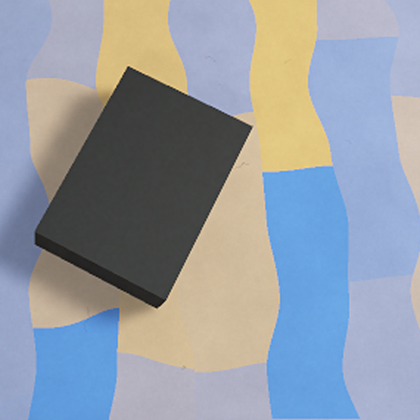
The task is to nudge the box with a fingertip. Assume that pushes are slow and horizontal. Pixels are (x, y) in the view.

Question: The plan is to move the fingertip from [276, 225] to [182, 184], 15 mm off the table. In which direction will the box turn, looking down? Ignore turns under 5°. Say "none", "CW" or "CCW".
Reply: CCW
